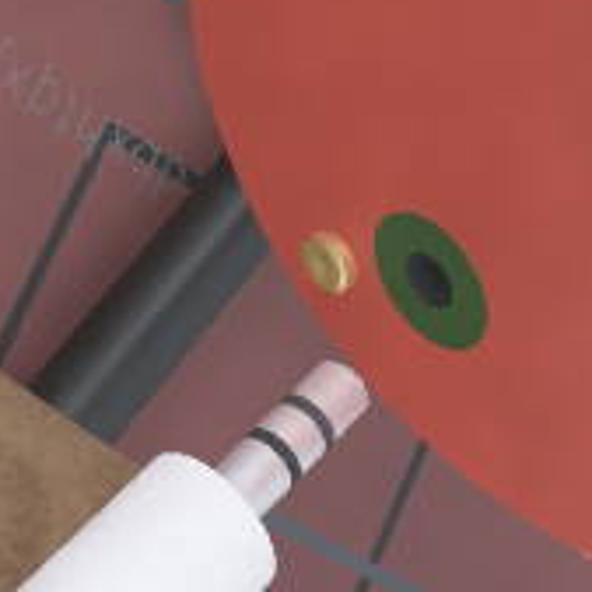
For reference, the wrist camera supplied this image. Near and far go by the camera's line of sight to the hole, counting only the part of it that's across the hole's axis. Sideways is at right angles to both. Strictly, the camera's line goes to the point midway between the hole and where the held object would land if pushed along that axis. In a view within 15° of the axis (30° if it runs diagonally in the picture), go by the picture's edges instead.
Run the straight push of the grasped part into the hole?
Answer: No. Tilt the grasped part's back end 13.9° up in the image and 4.1° away from the camera, pivoting on its tip. Move the grasped part 3.3 mm up in the image and 1.5 mm away from the camera. Then push it straight in.
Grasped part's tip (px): [347, 381]
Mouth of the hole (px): [428, 280]
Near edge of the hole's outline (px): [445, 272]
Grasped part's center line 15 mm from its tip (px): [200, 530]
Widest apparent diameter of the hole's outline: 65 px
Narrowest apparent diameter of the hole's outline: 36 px
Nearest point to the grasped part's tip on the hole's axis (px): [305, 336]
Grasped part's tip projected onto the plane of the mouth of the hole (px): [472, 322]
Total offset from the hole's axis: 3.6 mm
